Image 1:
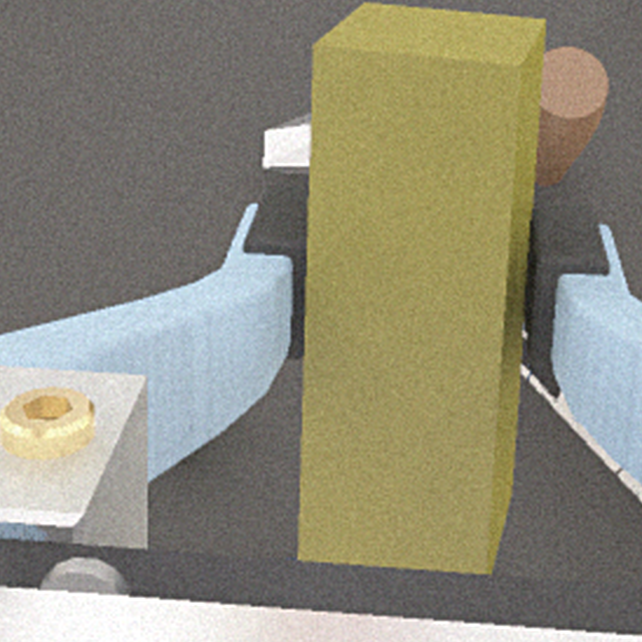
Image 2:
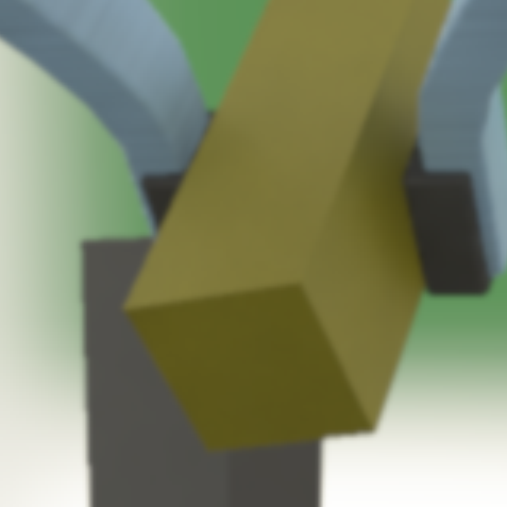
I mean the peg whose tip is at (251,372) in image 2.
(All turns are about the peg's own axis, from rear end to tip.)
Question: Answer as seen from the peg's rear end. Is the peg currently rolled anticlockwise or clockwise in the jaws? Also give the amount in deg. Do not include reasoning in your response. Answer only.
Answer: clockwise, 11°
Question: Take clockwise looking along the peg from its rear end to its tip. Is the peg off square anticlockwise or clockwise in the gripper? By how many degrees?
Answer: clockwise, 11°
